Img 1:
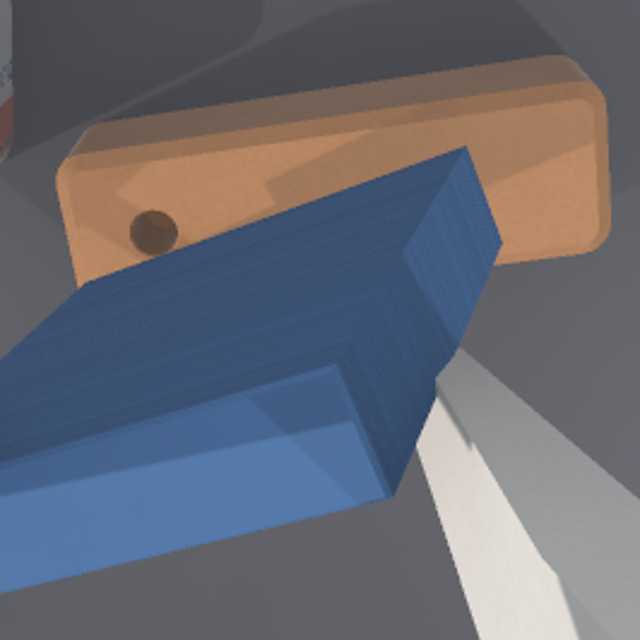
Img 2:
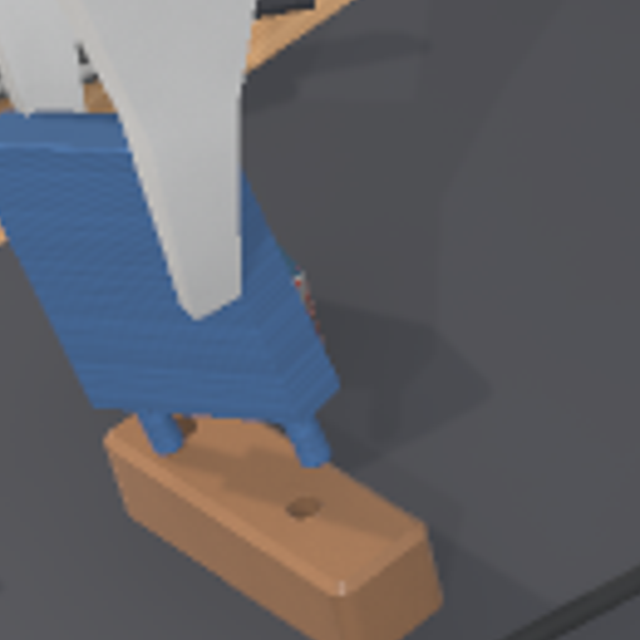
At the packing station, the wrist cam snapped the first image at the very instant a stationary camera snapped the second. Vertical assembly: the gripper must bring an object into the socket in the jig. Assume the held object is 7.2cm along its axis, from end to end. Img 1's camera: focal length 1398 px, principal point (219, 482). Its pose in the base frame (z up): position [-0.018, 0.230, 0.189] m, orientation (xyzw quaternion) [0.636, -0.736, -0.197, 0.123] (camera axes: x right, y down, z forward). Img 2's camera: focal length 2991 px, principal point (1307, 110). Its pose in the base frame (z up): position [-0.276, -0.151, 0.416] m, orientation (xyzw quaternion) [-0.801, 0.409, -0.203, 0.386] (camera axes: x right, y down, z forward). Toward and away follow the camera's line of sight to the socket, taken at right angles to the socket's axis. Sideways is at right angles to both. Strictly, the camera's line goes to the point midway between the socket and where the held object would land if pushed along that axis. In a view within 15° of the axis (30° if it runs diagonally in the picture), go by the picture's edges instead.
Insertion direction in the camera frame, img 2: [-0.01, 0.78, 0.62]
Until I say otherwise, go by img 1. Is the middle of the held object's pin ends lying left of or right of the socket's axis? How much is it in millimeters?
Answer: 2.7 mm right
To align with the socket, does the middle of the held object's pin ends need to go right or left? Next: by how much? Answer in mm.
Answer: 2.7 mm left
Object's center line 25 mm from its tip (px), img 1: (253, 299)
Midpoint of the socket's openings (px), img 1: (290, 214)
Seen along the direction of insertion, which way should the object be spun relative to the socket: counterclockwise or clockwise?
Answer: It should be spun clockwise.
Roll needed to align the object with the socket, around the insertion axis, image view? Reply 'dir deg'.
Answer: cw 15
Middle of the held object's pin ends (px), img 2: (243, 454)
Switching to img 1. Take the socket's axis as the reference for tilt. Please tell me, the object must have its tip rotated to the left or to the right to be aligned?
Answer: To the left.
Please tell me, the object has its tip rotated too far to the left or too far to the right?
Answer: Too far to the right.
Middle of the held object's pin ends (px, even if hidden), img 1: (311, 226)
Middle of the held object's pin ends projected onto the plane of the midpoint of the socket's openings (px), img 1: (312, 215)
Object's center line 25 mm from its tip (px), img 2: (191, 346)
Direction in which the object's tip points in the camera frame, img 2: [0.20, 0.84, 0.50]
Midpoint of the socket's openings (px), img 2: (241, 465)
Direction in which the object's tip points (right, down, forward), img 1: [0.31, -0.47, 0.82]
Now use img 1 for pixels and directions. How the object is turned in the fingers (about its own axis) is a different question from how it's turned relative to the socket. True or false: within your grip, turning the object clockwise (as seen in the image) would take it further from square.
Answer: False
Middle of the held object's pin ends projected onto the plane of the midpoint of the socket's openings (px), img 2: (249, 473)
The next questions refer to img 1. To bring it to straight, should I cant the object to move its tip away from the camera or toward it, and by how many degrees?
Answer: Tip away from the camera, 4°
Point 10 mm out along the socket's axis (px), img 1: (288, 237)
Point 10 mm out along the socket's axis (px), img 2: (230, 427)
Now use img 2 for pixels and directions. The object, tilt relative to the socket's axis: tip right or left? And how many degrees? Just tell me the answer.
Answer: 7° right
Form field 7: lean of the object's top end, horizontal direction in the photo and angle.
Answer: Left, 7°
